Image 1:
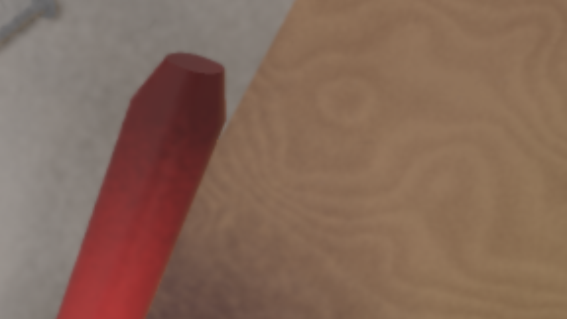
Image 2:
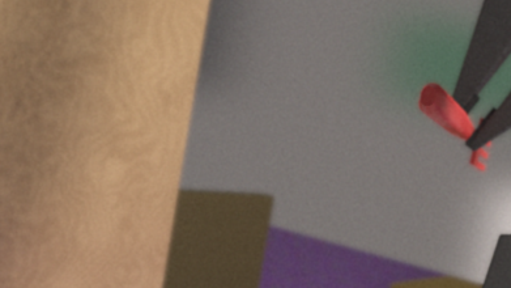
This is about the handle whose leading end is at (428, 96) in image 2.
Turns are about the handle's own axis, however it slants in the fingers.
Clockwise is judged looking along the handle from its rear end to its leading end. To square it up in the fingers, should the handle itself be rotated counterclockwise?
yes
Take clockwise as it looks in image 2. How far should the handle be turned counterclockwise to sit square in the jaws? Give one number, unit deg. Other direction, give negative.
-25
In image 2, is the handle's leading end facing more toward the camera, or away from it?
toward
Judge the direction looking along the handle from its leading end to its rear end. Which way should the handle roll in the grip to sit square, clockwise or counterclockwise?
clockwise
